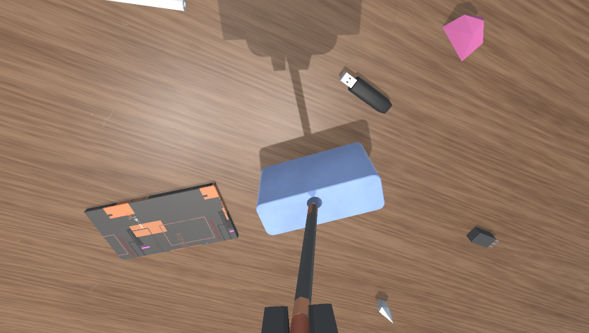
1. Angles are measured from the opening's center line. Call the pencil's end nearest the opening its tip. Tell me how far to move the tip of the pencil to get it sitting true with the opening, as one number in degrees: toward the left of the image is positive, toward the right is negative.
6°

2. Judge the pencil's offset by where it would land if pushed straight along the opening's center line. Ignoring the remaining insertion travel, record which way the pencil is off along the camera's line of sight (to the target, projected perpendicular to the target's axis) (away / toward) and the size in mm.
Toward, 3.9 mm

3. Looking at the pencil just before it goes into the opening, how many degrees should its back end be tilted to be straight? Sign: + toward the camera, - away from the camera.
-14°
